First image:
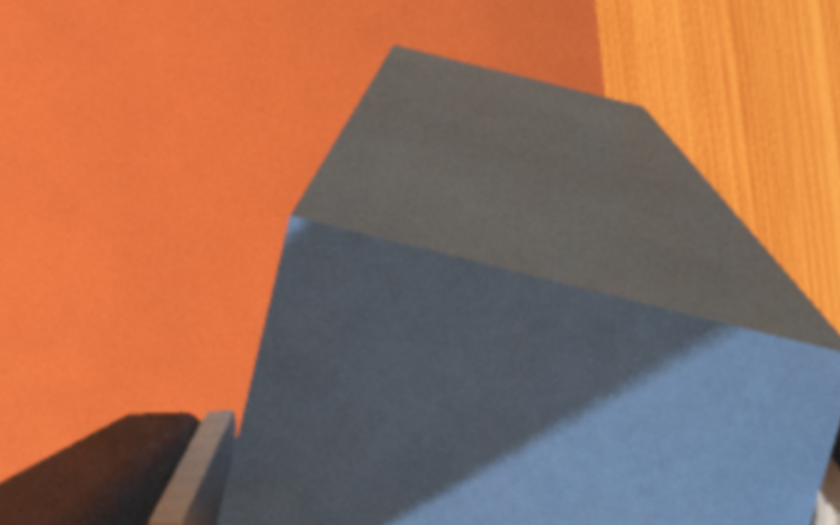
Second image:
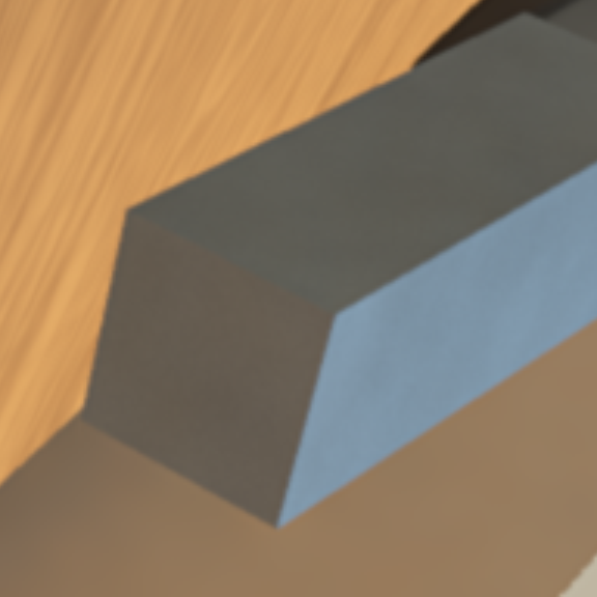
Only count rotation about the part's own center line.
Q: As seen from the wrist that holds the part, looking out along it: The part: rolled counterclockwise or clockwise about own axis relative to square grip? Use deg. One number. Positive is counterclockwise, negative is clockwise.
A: -17

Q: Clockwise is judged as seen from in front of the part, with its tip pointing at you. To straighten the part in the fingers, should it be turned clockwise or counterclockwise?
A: clockwise

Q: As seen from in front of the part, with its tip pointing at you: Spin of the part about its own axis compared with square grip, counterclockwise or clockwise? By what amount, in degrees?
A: counterclockwise, 17°
